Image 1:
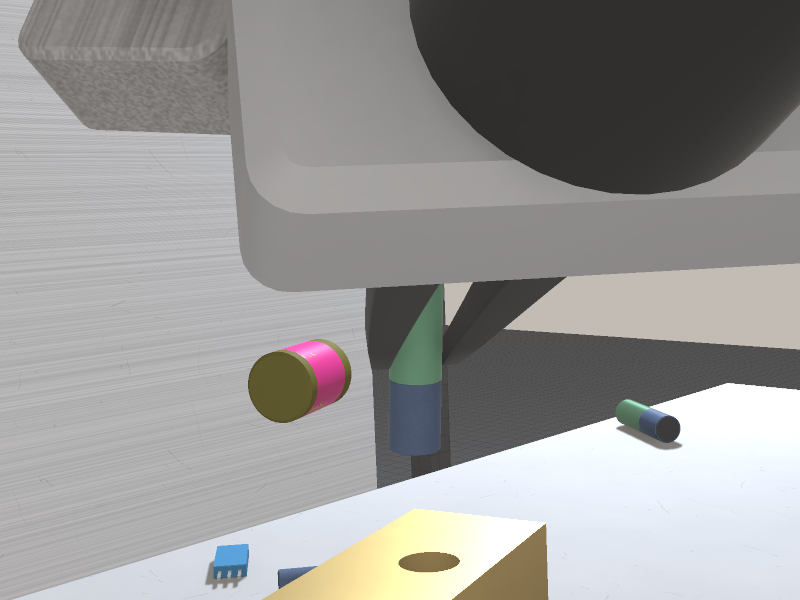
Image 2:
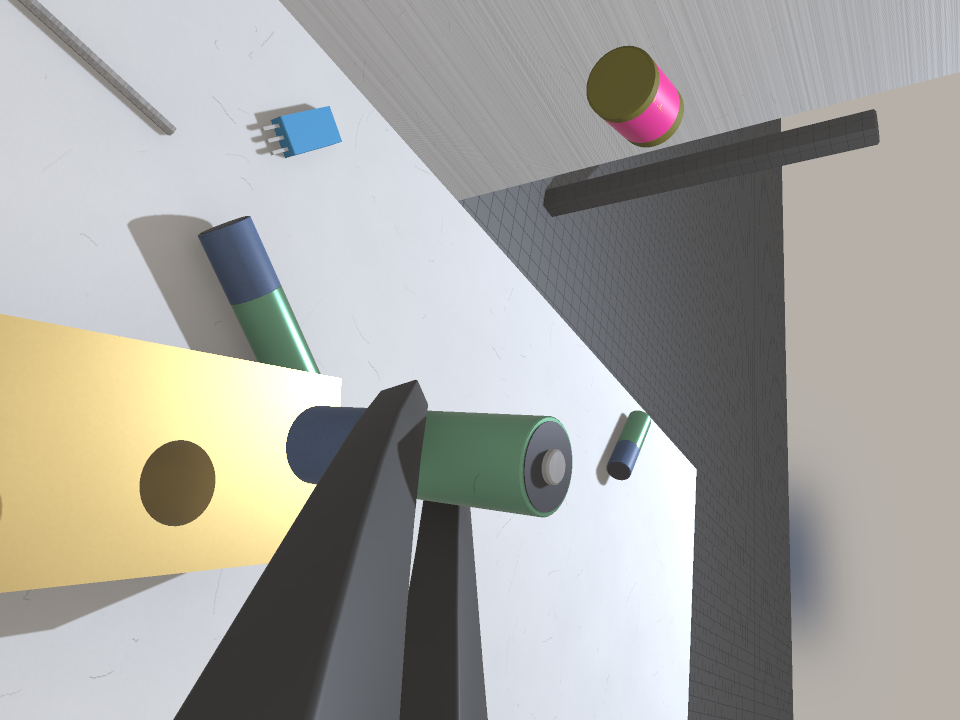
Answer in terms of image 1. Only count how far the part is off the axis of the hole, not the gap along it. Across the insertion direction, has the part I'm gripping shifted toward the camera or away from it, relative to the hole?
It has shifted away from the camera.
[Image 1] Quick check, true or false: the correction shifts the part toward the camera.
True
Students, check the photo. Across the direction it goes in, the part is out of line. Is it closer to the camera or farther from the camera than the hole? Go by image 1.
Farther
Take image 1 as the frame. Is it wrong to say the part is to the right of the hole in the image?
Yes
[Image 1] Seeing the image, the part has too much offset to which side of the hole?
The left
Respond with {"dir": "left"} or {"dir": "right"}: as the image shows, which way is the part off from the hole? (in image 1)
{"dir": "left"}
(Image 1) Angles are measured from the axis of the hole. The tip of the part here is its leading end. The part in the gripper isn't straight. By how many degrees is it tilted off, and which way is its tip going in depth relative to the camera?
6.0°, tip away from the camera
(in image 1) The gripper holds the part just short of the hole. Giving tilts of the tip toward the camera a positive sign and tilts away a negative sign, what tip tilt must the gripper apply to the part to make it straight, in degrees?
+6.0°
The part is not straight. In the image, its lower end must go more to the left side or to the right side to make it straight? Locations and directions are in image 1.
right
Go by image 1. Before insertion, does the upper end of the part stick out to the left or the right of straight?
right
